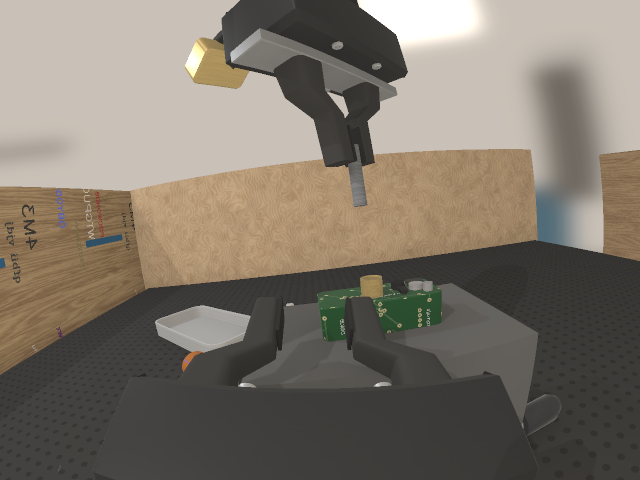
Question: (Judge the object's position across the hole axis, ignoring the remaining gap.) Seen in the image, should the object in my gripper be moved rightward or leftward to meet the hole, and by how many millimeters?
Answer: Rightward, 1.6 mm

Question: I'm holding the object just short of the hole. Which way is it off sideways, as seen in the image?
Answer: Left.
